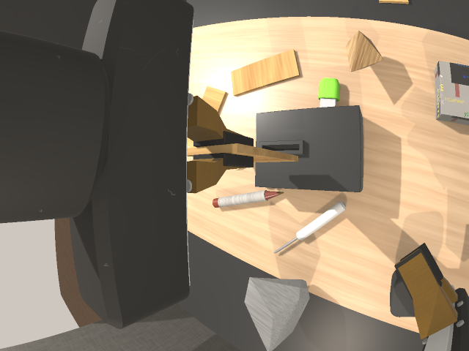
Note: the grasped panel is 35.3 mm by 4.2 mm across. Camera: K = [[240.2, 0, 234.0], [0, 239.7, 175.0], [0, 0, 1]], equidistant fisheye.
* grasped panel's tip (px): (277, 159)
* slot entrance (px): (280, 147)
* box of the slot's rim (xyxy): [262, 144, 299, 150]
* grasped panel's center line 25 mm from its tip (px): (264, 157)
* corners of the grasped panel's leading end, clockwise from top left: (259, 157), (298, 156), (298, 161), (259, 162)
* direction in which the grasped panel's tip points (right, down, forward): [0.55, 0.00, 0.83]
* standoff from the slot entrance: 17 mm
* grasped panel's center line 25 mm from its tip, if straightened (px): (264, 157)
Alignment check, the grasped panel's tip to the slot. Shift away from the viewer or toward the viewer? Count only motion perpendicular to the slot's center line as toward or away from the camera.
away
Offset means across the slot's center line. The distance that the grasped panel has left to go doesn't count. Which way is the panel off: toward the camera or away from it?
Toward the camera, 8 mm.
